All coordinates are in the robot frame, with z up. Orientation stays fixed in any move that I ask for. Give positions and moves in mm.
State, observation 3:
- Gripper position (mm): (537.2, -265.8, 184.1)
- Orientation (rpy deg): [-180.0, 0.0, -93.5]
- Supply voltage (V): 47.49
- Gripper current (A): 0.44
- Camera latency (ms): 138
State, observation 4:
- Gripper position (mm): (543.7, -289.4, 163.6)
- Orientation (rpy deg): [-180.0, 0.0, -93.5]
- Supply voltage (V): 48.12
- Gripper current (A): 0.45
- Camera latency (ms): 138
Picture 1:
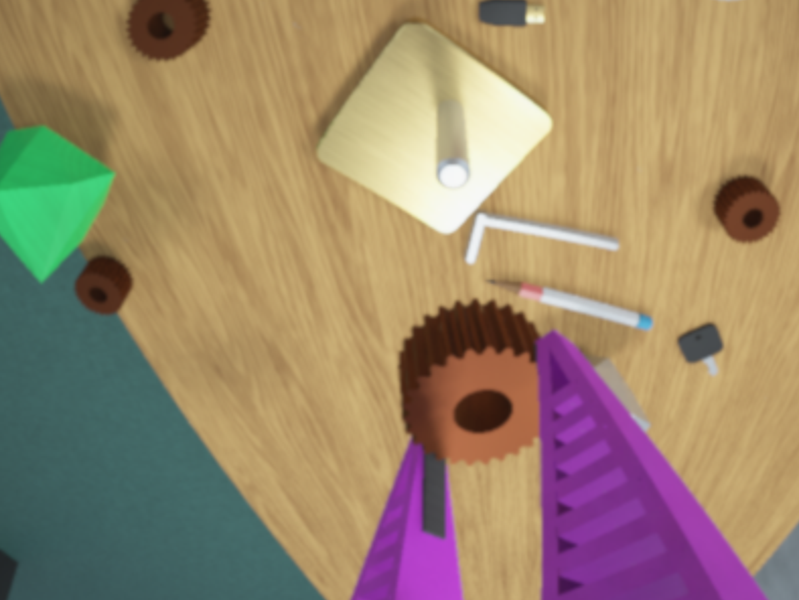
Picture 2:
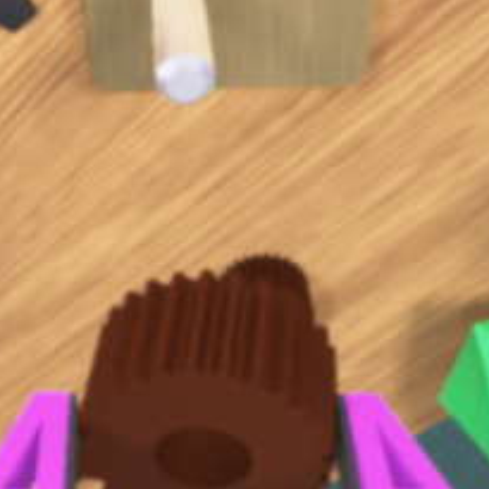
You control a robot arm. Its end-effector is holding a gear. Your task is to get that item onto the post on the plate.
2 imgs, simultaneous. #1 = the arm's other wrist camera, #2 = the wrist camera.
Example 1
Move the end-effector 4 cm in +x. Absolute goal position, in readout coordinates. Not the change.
(583.7, -289.4, 163.6)
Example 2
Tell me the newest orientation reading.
[-180.0, 0.0, -93.5]
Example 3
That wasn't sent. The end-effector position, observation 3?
(537.2, -265.8, 184.1)
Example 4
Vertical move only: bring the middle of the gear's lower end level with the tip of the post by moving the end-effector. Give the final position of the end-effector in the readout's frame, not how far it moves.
(543.7, -289.4, 82.6)
